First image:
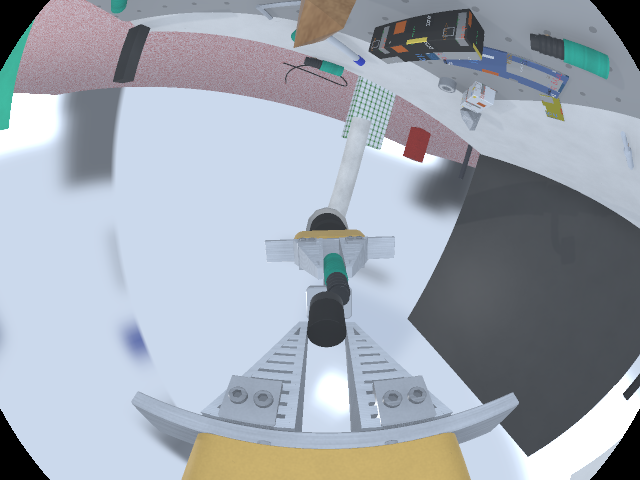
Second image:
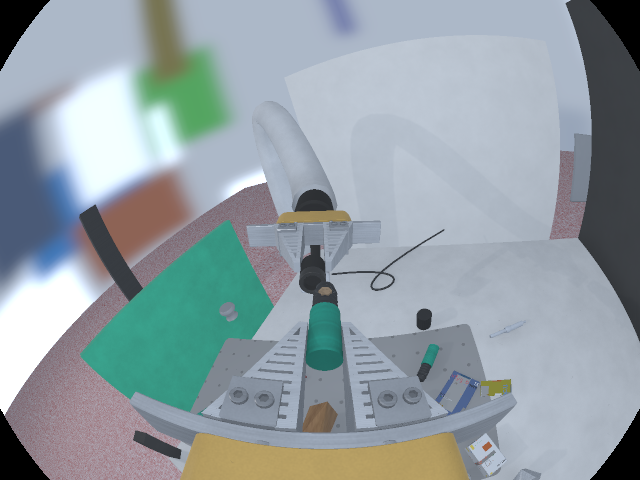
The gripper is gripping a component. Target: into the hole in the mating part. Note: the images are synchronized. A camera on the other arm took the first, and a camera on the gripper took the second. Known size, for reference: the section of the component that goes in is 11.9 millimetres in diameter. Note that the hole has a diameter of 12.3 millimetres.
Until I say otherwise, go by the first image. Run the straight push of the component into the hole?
No. Tilt the component's rear end 2° right, pivoting on its tip. Shift the component 8 mm left and 3 mm towards the camera. Then guide it straight in.
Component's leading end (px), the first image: [339, 298]
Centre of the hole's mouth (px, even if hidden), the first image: [326, 304]
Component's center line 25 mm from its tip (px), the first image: [336, 279]
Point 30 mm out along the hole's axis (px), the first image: [326, 278]
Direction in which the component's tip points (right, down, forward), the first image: [0.02, 0.31, -0.95]
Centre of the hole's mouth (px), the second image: [312, 283]
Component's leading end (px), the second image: [325, 288]
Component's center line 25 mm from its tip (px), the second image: [324, 316]
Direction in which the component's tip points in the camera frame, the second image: [0.03, -0.40, 0.92]
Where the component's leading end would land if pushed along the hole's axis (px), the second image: [324, 279]
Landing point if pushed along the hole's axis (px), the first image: [340, 308]
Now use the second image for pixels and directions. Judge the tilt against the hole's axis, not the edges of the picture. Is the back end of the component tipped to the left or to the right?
left
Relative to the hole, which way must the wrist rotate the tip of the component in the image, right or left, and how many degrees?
Left, 2 degrees
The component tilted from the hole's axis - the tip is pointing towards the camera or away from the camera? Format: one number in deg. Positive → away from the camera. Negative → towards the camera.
1
